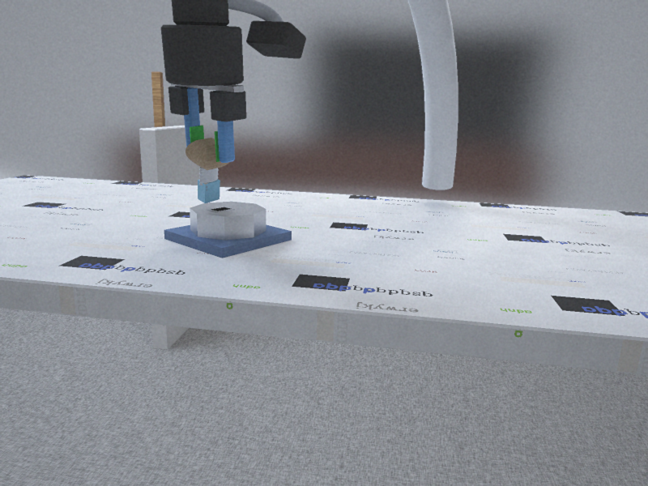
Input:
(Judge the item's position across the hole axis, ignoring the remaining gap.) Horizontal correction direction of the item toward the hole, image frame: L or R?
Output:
R

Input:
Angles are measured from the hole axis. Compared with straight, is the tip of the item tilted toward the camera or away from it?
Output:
The tip is tilted 15° away from the camera.

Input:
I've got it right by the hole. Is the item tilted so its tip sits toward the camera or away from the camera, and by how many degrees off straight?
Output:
Tip away from the camera, 15°

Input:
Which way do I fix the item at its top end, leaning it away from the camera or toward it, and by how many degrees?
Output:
Away from the camera, 15°

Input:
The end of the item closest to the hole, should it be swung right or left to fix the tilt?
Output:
It should be swung right.
